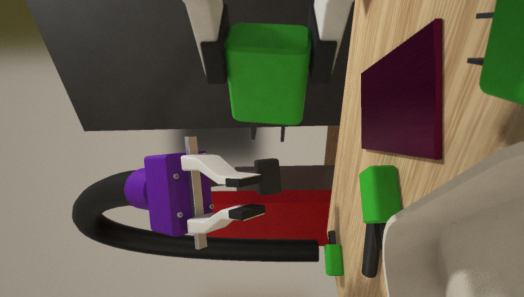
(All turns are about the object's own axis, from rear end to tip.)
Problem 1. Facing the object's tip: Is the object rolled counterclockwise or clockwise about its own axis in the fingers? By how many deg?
Counterclockwise, 5.9 deg
